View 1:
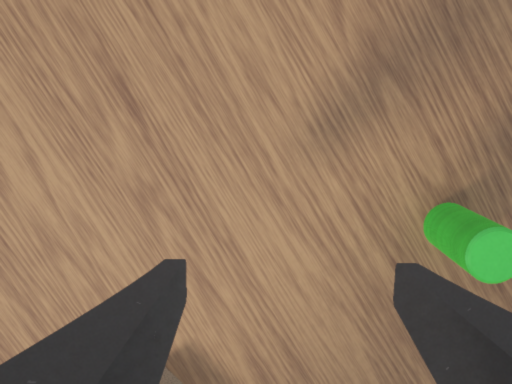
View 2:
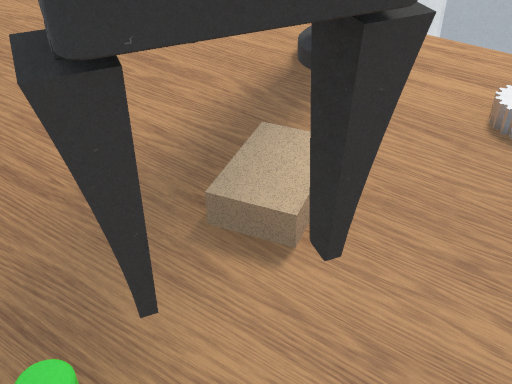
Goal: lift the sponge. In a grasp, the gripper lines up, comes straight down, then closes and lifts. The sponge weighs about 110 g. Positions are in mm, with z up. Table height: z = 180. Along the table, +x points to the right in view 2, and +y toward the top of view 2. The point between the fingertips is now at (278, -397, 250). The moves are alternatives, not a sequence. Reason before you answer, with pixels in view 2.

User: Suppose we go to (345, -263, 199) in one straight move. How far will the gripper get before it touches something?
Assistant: Path of the gripper's tip: (239, 275) to (352, 179)
Height above the table: 70 mm to 19 mm
After 139 mm, a finger hits the sponge at (287, 209).
Answer: About 139 mm

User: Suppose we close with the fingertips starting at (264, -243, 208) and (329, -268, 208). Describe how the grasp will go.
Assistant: Open fingertips: (225, 151) and (327, 172)
Their height above the table: 28 mm
Way in: clear.
Between the pads: nothing. They close 2 mm short of it.
Answer: The fingers miss it, and close on air.

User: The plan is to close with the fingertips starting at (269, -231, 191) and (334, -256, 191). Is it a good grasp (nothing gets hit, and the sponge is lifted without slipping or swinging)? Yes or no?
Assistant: Open fingertips: (234, 162) and (331, 183)
Their height above the table: 11 mm
Way in: clear.
The fingers overlap it by 14 mm from their tips.
Width at the pads: 58 mm
Once gripped, the pads press on it head-on.
Weight: about 110 g
Center of mass: (277, 179), 10 mm horizontally from the middle of where it's gripped
The pads can hold that.
Answer: Yes

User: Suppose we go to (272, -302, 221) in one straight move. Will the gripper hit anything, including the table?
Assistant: Path of the gripper's tip: (239, 275) to (233, 189)
Height above the table: 70 mm to 41 mm
Nothing is in the way.
Answer: No.

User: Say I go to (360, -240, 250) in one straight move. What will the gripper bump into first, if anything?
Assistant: Path of the gripper's tip: (239, 275) to (378, 89)
Height above the table: 70 mm to 70 mm
Nothing is in the way.
Answer: Nothing

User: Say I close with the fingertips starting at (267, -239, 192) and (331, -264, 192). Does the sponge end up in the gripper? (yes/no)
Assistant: Open fingertips: (230, 168) and (329, 189)
Their height above the table: 12 mm
Way in: clear.
The fingers overlap it by 13 mm from their tips.
Width at the pads: 58 mm
Once gripped, the pads press on it head-on.
Weight: about 110 g
Center of mass: (277, 179), 2 mm horizontally from the middle of where it's gripped
The pads can hold that.
Answer: yes

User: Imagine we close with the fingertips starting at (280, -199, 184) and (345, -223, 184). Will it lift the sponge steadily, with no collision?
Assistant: Open fingertips: (250, 145) and (341, 163)
Their height above the table: 4 mm
Way in: clear.
The fingers overlap it by 21 mm from their tips.
Width at the pads: 58 mm
Once gripped, the pads press on it head-on.
Weight: about 110 g
Center of mass: (277, 179), 43 mm horizontally from the middle of where it's gripped
The pads can hold that.
Answer: Yes

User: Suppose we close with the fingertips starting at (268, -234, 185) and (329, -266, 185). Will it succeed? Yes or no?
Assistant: Open fingertips: (232, 172) and (325, 200)
Their height above the table: 5 mm
Way in: clear.
The fingers overlap it by 20 mm from their tips.
Width at the pads: 59 mm
Once gripped, the pads press on it about 5° from head-on.
Weight: about 110 g
Center of mass: (277, 179), 3 mm horizontally from the middle of where it's gripped
The pads can hold that.
Answer: Yes
